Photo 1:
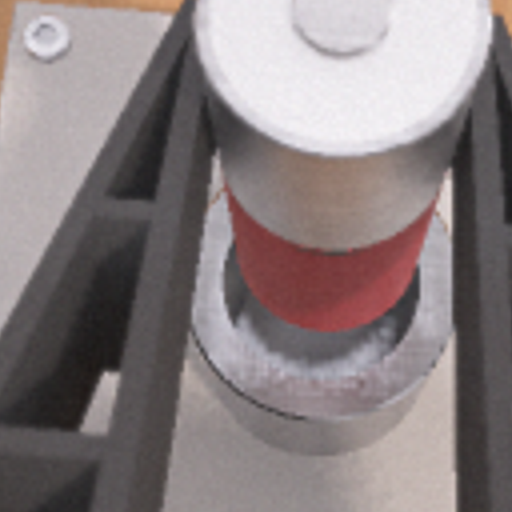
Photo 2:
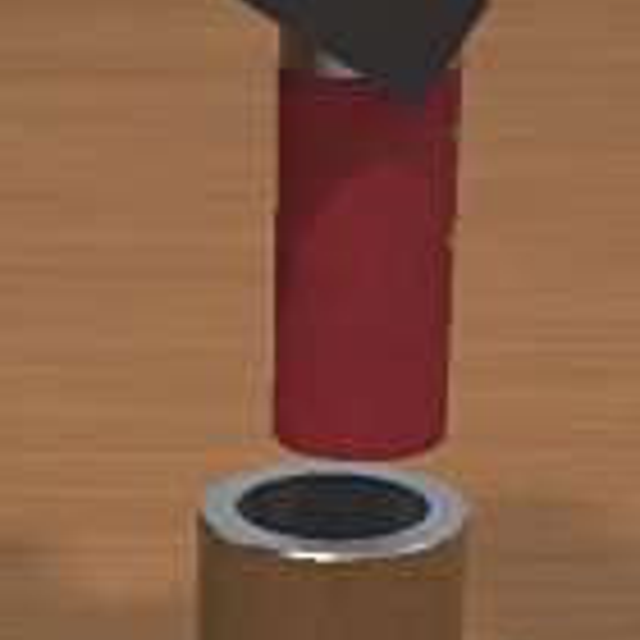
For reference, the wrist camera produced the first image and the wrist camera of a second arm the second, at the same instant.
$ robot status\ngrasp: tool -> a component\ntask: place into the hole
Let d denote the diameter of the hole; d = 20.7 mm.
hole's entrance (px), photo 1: (321, 281)
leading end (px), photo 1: (327, 241)
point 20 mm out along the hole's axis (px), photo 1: (323, 239)
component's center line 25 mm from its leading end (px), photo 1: (331, 178)
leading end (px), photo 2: (359, 435)
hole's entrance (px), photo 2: (333, 505)
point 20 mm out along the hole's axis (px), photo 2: (337, 321)
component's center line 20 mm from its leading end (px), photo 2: (364, 247)
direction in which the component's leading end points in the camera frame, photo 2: [0.01, 0.88, 0.48]
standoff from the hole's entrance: 7.6 mm
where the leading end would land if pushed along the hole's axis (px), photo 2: (357, 504)
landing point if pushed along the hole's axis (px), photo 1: (326, 257)

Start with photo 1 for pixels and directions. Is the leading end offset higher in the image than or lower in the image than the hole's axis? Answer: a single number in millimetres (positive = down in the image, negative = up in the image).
-2.5

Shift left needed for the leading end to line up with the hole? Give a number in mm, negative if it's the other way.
+0.5

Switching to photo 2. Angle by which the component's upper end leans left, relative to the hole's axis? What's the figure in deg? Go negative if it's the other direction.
0
